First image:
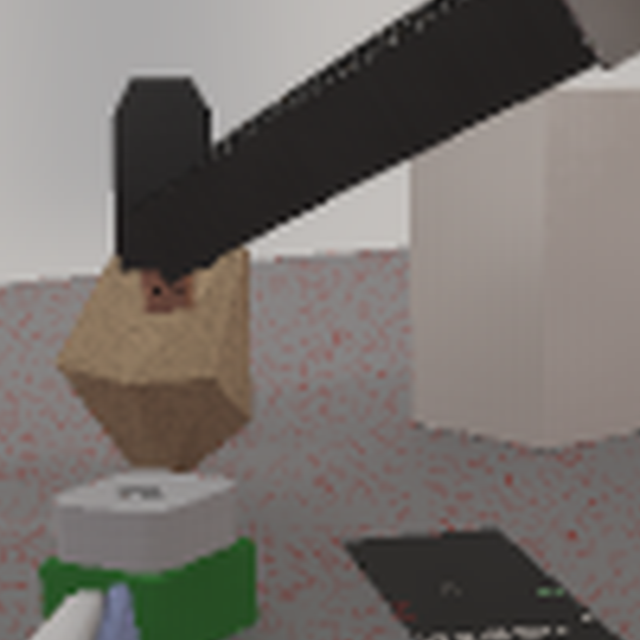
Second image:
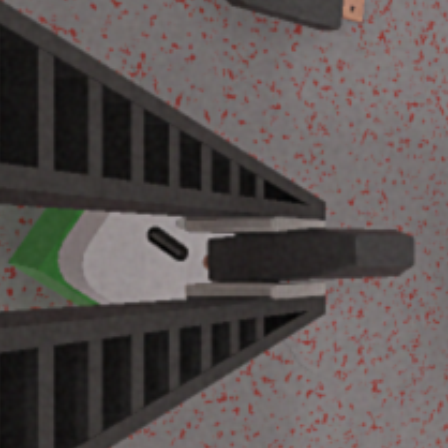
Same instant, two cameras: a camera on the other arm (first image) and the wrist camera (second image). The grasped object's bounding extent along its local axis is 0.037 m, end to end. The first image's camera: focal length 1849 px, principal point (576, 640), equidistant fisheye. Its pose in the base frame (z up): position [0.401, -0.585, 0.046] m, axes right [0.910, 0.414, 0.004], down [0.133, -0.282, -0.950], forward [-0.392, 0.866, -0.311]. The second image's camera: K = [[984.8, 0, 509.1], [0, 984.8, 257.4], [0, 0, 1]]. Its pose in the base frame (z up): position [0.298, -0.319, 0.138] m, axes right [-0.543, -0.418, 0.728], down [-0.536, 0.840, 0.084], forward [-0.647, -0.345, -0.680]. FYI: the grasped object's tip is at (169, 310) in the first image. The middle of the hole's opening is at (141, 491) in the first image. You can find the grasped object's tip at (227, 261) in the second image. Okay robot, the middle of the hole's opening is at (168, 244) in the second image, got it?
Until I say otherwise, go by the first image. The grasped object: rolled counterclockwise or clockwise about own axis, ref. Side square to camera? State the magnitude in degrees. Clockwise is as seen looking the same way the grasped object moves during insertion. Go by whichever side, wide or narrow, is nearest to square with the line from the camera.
Unclear from this view: somewhere between 50.0° clockwise and 7.0° counterclockwise. A closer look or another angle would help.
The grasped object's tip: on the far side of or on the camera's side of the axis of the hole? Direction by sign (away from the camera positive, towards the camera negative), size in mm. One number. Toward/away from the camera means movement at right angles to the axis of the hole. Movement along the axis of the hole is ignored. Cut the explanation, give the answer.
0
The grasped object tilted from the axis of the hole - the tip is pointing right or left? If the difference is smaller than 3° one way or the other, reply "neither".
neither
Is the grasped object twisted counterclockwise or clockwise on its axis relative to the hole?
Counterclockwise
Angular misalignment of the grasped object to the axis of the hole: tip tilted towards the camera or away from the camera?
Away
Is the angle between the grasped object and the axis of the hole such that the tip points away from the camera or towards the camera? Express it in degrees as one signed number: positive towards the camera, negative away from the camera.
-7.1
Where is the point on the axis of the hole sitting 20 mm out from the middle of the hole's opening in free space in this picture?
(135, 368)
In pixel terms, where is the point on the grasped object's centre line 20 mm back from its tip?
(164, 186)
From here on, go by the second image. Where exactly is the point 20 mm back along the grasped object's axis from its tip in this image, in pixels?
(305, 256)
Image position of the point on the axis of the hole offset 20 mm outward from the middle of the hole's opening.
(229, 253)
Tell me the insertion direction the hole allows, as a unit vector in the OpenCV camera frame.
[-0.73, -0.08, 0.68]
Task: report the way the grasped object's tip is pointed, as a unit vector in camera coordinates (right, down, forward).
[-0.73, 0.04, 0.68]
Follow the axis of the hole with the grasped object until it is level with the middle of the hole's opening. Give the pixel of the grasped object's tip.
(136, 247)
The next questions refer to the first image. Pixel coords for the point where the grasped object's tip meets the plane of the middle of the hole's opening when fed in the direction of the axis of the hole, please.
(177, 489)
